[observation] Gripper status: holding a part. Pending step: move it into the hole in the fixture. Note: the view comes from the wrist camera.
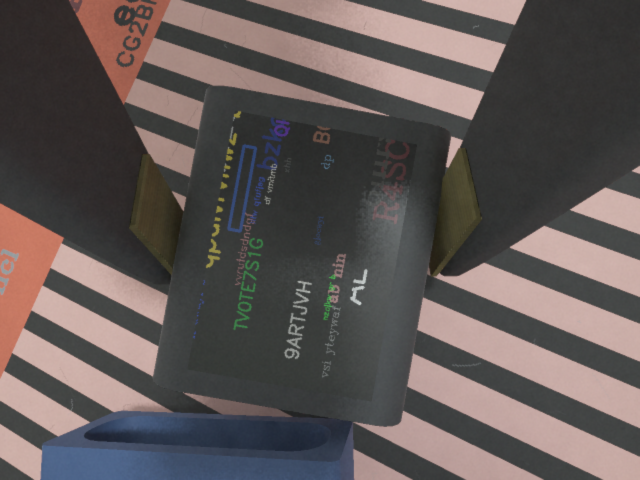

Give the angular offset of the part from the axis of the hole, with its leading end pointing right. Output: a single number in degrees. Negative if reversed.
-10
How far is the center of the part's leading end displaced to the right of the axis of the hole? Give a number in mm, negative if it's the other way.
17
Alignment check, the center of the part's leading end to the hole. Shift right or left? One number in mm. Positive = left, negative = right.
17
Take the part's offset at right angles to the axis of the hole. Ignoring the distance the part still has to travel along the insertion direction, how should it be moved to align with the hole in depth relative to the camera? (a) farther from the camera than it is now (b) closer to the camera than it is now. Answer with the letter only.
a
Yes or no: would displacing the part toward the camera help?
No
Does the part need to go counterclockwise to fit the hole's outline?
No
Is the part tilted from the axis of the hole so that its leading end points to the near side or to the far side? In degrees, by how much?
8° to the far side
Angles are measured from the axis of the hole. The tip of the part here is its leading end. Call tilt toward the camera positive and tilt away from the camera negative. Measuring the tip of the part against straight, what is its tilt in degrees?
-8°
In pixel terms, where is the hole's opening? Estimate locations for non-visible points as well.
[207, 431]
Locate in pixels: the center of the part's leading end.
[278, 394]
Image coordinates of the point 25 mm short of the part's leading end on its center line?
[297, 288]
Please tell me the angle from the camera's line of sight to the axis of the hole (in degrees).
73
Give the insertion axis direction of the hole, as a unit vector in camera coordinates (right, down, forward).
[0.02, 0.99, -0.12]
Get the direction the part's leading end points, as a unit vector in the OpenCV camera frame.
[-0.18, 0.98, -0.01]
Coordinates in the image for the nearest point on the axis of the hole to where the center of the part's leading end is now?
[207, 393]
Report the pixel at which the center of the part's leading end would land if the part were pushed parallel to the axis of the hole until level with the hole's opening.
[279, 432]
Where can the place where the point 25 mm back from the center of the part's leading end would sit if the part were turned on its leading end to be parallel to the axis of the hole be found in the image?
[278, 286]
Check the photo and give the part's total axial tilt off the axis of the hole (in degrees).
13
